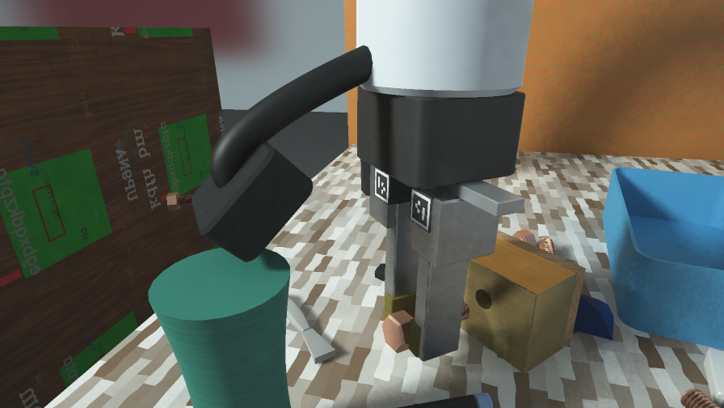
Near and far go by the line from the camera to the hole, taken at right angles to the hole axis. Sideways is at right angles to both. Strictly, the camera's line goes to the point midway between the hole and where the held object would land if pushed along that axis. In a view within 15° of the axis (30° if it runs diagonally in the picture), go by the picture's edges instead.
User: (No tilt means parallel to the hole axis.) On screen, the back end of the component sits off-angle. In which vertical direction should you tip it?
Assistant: Down
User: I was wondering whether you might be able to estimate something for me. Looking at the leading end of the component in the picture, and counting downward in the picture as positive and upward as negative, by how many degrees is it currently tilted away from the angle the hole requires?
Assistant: +5°
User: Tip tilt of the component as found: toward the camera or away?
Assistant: As found, the tip is tilted 5° away from the camera.
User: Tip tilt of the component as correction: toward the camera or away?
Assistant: As correction, the tip should be tilted 5° toward the camera.
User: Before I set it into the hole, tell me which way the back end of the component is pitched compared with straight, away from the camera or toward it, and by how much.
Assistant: Toward the camera by 5°
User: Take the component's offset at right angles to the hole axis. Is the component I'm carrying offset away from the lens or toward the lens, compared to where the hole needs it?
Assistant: It's offset away from the lens.
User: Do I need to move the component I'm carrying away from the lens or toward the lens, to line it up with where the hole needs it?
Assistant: I need to move it toward the lens.
